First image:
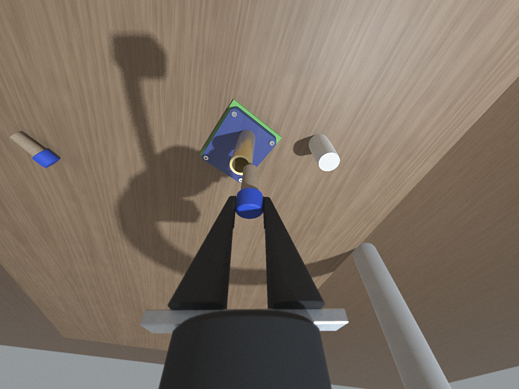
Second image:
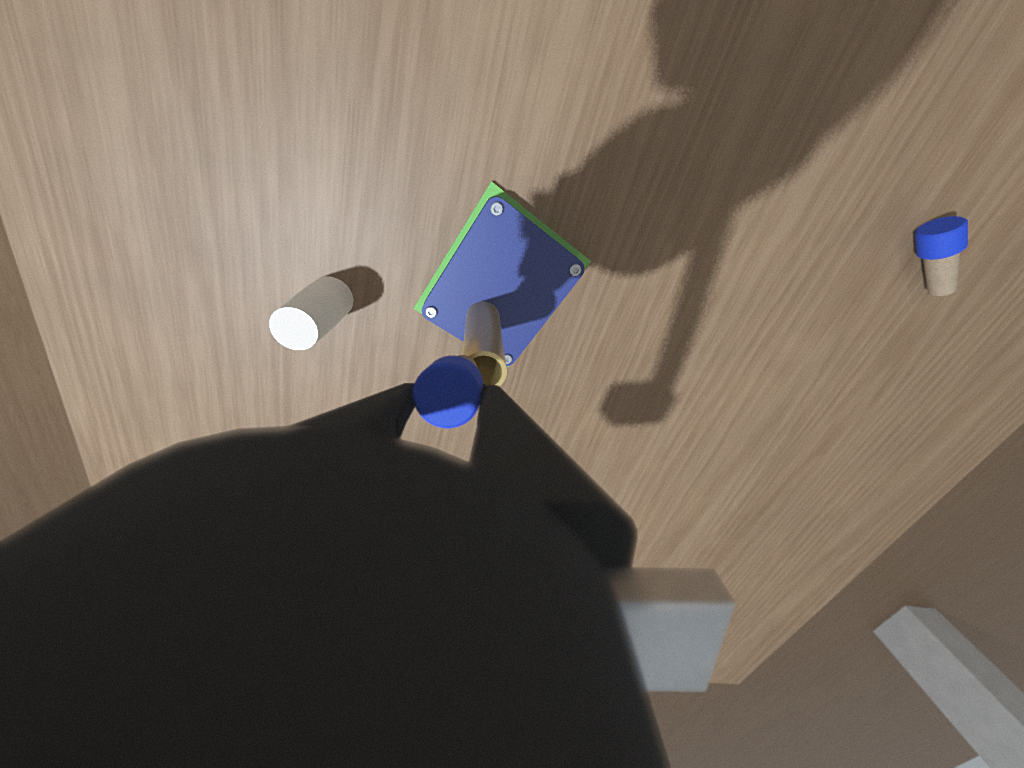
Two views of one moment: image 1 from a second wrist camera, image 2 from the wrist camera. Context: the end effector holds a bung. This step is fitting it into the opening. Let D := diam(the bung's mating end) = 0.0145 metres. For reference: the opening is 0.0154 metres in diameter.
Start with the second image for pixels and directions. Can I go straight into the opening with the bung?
Not yet. Swing the bung's tail end 4 degrees right and 16 degrees away from the camera, pivoting on its tip. Move the bung 8.7 mm right and 1.9 mm away from the camera. Then slide it straight in.
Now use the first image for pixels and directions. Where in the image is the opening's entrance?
[240, 165]
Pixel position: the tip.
[250, 169]
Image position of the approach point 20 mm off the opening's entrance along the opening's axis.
[237, 177]
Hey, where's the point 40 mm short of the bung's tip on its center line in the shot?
[249, 207]
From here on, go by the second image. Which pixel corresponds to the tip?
[462, 369]
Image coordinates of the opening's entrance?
[483, 372]
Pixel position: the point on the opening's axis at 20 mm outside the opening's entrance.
[484, 396]
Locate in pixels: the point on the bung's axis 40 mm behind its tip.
[448, 393]
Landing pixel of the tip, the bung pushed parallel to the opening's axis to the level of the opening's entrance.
[463, 367]
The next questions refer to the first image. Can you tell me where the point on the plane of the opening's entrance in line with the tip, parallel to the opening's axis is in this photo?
[250, 168]
